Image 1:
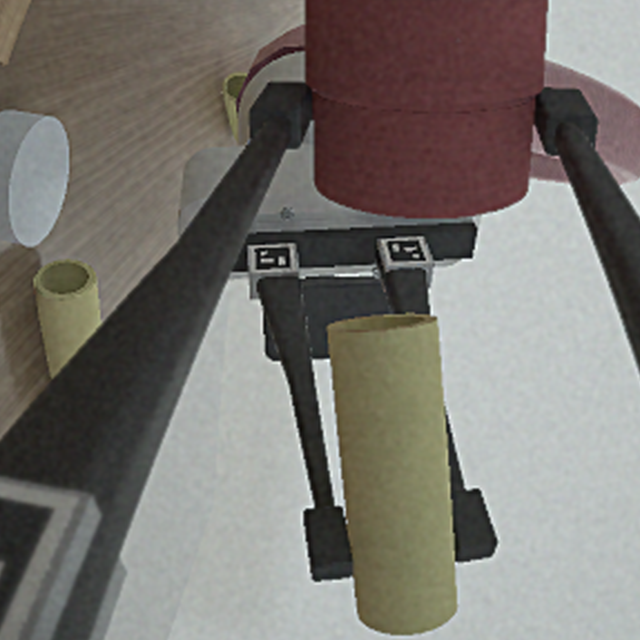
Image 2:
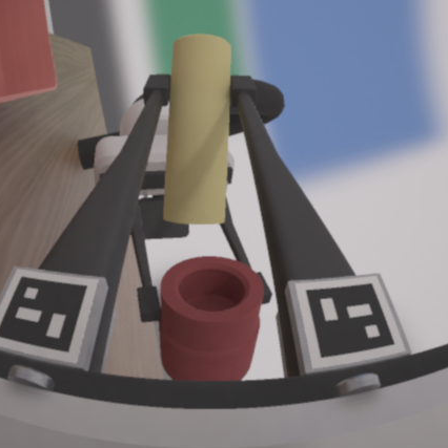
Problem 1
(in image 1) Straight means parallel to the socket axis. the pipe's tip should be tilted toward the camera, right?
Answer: yes
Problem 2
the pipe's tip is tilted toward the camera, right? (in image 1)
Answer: no
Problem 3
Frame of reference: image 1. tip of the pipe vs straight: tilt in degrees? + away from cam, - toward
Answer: +21.2°
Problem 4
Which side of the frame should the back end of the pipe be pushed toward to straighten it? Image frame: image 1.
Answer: Left
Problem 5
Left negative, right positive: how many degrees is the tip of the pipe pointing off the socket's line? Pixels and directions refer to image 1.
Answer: -5.8°
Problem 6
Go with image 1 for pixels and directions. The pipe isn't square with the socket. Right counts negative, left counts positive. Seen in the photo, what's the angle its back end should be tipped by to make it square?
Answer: 5.8°
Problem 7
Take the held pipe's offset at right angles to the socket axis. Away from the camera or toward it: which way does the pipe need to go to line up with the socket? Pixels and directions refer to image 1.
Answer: away
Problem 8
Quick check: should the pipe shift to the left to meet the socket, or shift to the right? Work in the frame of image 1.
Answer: It should shift to the right.
